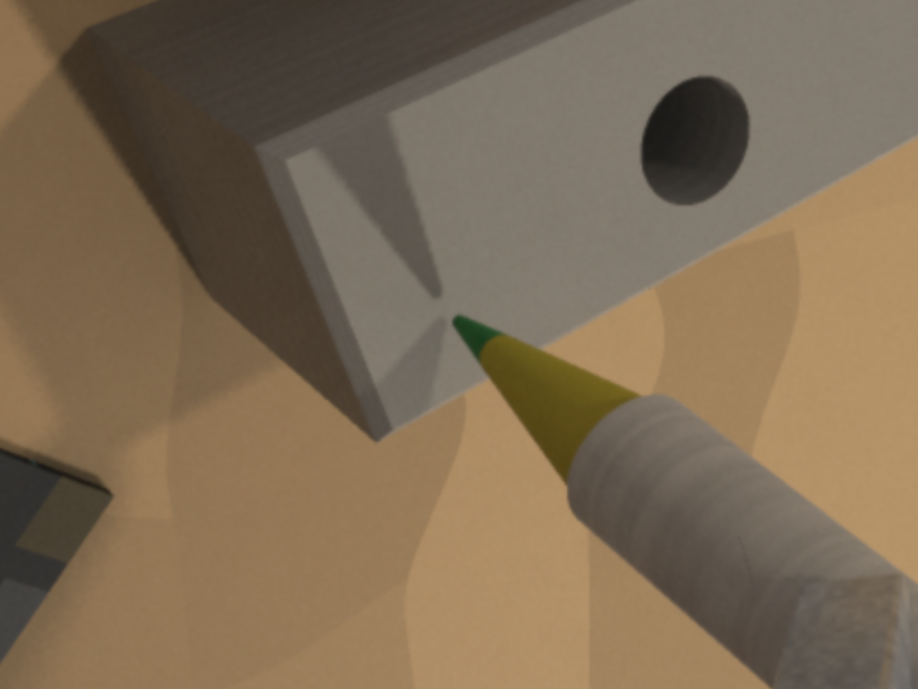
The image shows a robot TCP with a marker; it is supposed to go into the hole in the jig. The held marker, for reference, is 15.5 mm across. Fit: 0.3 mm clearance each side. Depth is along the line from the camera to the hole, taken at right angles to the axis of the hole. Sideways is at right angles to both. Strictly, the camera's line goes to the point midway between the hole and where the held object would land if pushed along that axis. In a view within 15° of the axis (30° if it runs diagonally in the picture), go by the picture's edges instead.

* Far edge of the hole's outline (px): (737, 171)
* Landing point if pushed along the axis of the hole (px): (447, 313)

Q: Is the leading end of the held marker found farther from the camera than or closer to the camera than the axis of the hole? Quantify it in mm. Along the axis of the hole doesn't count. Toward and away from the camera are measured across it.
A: Closer, 18 mm

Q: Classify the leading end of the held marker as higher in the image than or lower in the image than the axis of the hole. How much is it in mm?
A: Lower, 32 mm

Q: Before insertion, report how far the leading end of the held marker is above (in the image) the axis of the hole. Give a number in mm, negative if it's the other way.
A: -32
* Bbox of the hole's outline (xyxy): [641, 75, 749, 205]

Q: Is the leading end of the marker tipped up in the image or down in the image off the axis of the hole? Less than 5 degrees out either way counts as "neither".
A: neither

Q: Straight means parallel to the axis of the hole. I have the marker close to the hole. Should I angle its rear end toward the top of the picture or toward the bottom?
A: Top
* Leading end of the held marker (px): (458, 320)
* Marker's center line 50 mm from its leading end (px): (748, 558)

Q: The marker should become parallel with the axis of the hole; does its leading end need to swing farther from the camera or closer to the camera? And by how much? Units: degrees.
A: Farther, 5.8 degrees

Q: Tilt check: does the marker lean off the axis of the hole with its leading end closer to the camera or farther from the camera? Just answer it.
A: Closer
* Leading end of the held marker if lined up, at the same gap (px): (708, 147)
